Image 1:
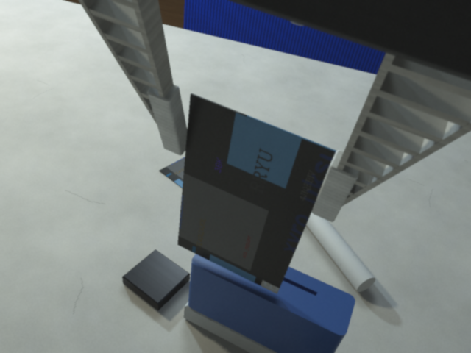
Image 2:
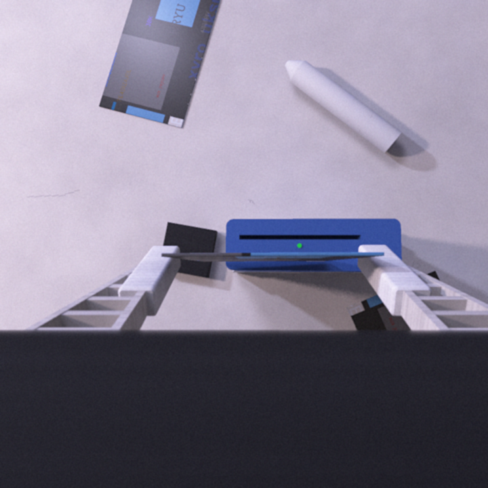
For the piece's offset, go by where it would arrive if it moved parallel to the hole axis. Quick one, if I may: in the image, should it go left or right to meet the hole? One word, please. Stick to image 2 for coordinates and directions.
right
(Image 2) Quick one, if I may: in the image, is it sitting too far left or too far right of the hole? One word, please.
left
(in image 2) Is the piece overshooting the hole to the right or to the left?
left
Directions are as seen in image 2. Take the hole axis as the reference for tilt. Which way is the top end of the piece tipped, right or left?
It's tipped right.
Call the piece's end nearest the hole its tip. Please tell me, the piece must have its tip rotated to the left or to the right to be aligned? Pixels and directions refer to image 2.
To the right.
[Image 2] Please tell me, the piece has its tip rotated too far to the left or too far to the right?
Too far to the left.
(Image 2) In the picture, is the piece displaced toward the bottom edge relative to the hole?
Yes
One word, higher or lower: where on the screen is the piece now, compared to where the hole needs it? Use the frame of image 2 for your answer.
lower
